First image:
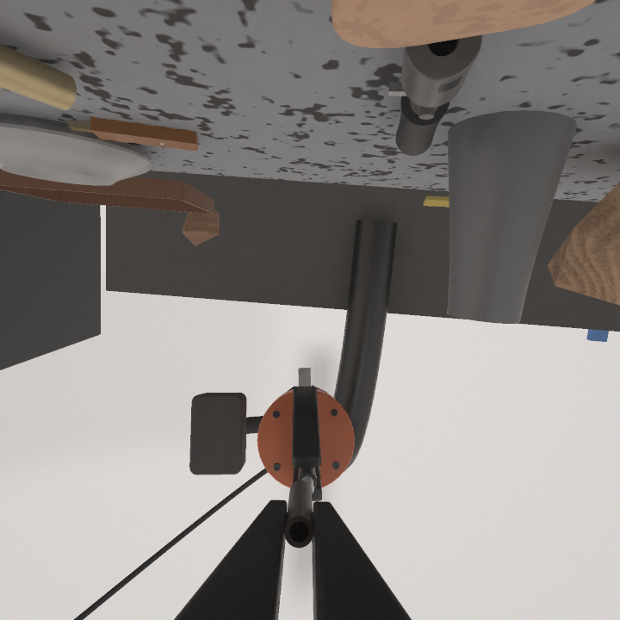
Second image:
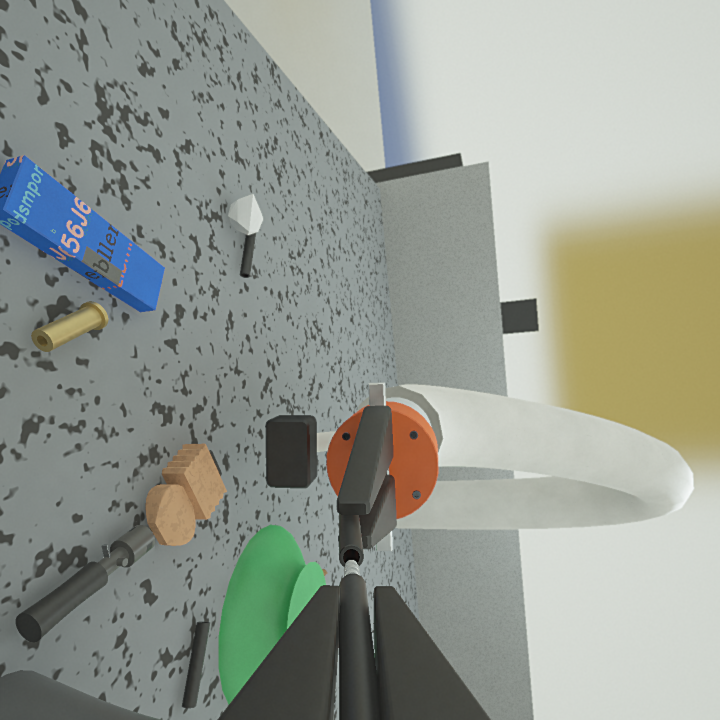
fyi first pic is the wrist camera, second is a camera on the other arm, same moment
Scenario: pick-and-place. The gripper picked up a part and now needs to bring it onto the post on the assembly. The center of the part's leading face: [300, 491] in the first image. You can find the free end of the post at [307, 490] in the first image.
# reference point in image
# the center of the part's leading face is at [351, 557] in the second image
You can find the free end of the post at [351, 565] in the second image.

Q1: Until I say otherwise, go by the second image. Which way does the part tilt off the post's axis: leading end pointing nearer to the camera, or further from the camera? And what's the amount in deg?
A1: 0°
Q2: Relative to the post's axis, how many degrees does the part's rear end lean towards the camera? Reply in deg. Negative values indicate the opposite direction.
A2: 0
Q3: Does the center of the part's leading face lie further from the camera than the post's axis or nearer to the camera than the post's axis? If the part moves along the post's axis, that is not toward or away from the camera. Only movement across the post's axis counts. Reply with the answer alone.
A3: Nearer
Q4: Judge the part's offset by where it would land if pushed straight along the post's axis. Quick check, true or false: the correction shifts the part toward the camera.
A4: False
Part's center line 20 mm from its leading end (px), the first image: [300, 507]
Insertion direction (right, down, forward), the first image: [-0.01, 0.19, 0.98]
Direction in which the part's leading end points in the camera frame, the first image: [-0.01, 0.19, 0.98]
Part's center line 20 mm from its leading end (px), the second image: [349, 532]
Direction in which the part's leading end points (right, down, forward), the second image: [0.05, 0.01, -1.00]
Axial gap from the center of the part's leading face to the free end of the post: 0.2 mm
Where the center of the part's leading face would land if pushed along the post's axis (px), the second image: [351, 557]
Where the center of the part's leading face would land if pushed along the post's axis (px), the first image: [300, 491]
